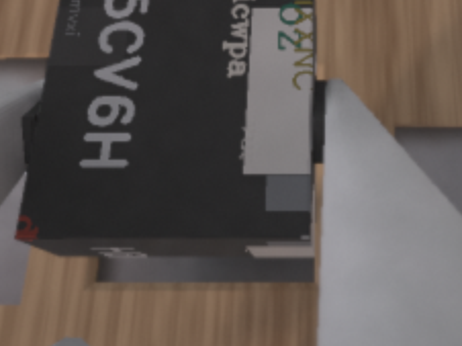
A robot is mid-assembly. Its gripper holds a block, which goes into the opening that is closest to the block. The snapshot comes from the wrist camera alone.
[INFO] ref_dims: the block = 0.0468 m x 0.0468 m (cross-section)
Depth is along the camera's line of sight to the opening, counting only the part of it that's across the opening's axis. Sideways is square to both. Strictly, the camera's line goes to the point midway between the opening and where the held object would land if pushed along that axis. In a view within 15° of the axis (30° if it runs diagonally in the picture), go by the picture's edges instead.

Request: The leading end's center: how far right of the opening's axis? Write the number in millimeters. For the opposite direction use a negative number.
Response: 1.7
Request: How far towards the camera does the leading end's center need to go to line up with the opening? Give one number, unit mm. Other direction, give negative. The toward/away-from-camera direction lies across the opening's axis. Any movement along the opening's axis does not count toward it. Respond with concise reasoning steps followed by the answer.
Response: Leading end at [198, 132], opening at [212, 170]
Gap along the axis ≈ 40.0 mm
Pushed straight in, it lands at [224, 177]
Its miss has a component of 12.8 px towards the camera
Scale that way ≈ 3.94 px/mm
Offset = 12.8 / 3.94 = 3.2 mm
So: -3.2
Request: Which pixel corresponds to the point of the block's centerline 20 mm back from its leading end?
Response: [179, 100]
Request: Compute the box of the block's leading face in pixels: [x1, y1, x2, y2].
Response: [64, 26, 314, 254]
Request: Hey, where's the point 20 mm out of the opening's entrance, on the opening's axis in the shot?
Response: [198, 149]
